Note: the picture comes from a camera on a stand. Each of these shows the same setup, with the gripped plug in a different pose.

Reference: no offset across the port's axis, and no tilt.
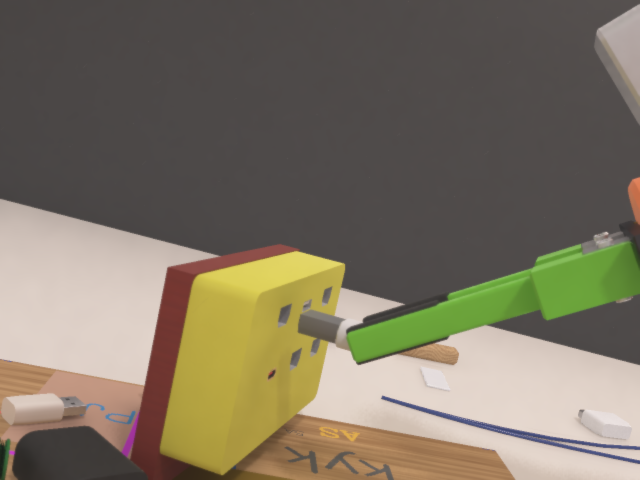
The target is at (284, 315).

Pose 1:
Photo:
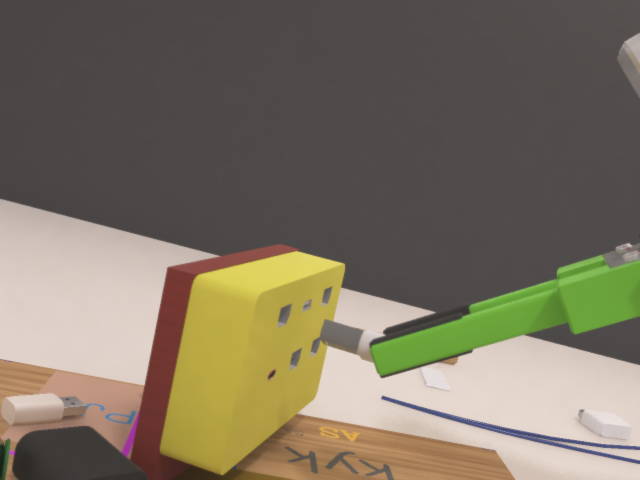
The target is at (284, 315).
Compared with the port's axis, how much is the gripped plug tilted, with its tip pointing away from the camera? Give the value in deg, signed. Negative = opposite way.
2
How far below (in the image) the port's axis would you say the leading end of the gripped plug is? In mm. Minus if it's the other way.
2.1
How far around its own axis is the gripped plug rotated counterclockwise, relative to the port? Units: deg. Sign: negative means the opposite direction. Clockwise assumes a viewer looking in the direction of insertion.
-25
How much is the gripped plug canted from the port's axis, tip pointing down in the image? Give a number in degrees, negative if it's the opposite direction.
-1
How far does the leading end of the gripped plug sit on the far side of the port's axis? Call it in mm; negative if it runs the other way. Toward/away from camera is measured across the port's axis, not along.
2.1

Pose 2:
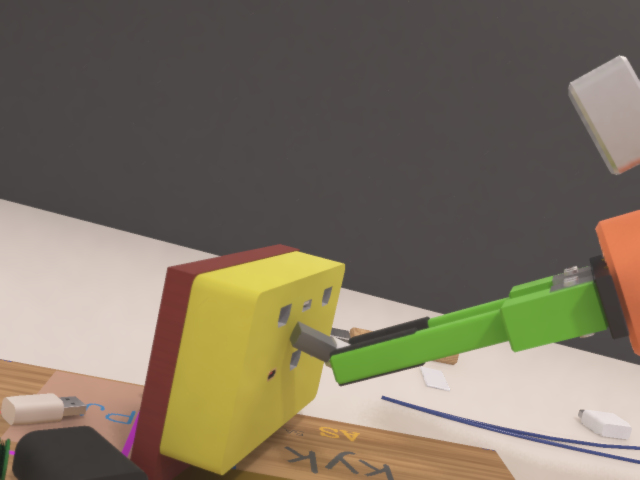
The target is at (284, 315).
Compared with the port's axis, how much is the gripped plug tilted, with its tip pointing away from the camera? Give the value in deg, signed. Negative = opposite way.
-31
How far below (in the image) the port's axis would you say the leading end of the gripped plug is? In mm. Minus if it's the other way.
6.4
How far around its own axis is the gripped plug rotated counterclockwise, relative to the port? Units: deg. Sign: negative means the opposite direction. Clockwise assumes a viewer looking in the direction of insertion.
-1
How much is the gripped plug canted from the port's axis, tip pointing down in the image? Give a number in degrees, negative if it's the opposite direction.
-9
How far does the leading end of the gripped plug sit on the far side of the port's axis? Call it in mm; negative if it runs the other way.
10.4

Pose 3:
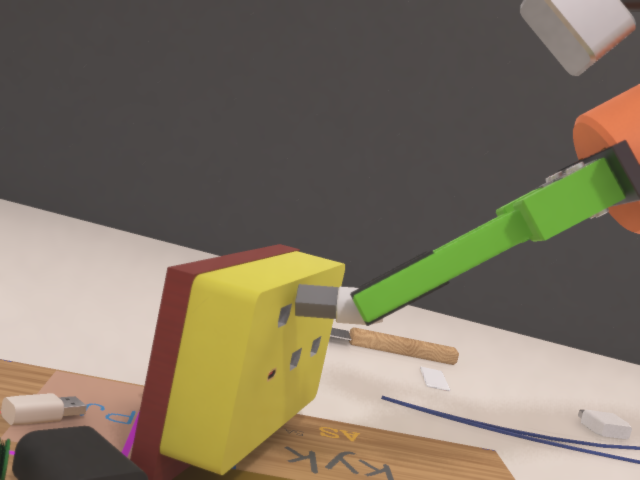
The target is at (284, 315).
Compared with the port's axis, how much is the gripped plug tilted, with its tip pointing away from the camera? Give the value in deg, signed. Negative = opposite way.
-11
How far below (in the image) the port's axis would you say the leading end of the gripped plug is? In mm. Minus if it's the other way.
-7.3
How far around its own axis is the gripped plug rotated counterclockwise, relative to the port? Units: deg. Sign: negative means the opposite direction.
24
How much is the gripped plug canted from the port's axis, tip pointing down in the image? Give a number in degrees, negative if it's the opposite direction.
11

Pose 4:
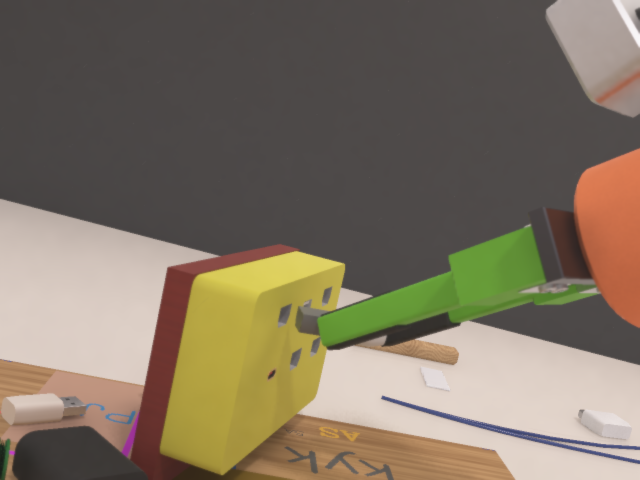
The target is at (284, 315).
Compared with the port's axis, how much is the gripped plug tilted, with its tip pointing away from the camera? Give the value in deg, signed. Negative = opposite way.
-27
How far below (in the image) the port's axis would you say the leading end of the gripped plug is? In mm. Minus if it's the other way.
-0.1
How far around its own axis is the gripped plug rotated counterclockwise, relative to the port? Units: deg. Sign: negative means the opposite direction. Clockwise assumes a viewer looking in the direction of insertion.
0
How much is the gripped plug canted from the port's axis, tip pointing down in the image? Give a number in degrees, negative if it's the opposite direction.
6
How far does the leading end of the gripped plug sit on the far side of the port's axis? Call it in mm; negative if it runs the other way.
-3.1

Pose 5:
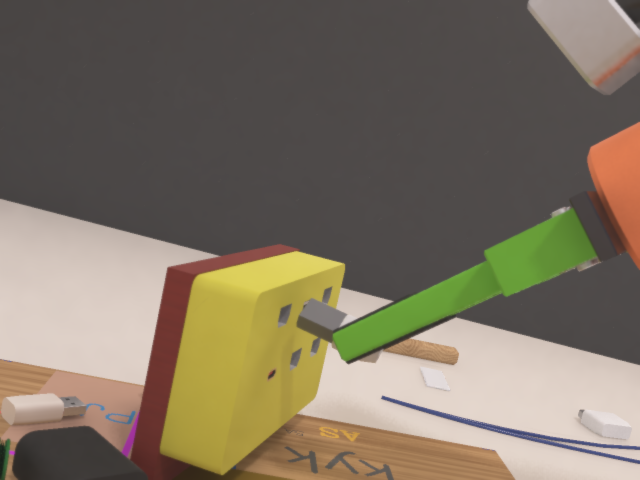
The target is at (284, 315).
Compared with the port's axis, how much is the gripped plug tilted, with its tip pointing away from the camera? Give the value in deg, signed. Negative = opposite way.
-6
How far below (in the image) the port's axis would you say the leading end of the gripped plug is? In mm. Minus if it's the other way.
-3.1
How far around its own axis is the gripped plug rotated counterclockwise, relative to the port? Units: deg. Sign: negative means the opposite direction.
25
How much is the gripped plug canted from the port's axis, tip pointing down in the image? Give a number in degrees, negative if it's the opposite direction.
-9
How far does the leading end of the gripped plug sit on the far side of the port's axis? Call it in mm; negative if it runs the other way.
3.2

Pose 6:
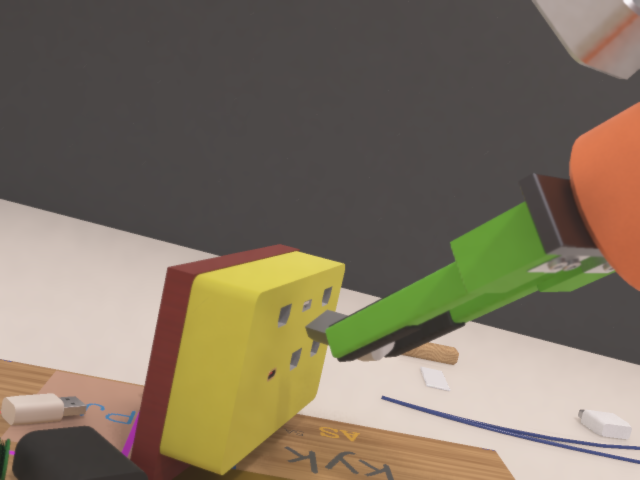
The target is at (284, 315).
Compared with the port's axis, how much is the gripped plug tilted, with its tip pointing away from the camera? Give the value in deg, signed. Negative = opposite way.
30
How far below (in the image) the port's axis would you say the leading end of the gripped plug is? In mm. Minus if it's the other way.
0.3
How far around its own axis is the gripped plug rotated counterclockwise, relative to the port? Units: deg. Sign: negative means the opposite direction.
30
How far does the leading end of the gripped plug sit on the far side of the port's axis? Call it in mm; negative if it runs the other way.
3.5

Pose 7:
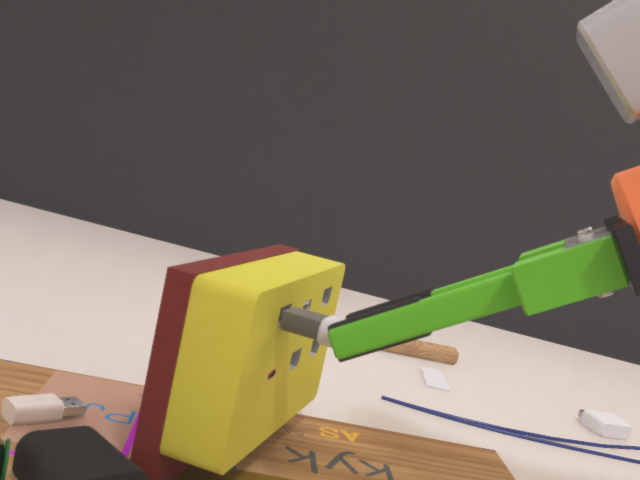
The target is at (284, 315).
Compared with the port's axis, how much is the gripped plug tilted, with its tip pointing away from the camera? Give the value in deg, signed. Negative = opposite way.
3
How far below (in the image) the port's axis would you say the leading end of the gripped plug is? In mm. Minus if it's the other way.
0.7
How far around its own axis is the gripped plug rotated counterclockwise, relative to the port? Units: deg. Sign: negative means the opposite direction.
0
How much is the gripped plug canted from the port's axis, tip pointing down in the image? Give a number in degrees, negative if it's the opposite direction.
0
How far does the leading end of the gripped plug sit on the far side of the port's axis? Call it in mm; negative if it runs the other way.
-3.1
